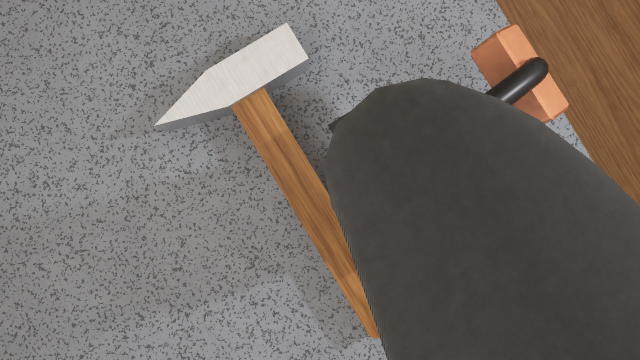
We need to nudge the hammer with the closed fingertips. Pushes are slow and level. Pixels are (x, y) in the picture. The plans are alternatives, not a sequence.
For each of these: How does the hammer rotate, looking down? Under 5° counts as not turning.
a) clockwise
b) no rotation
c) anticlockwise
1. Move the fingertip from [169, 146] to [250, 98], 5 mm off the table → b
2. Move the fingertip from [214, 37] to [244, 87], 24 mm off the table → b
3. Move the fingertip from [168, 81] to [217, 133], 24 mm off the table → c
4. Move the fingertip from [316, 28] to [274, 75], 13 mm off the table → b
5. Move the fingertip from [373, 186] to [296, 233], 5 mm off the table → a
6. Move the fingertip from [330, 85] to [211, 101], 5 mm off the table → a
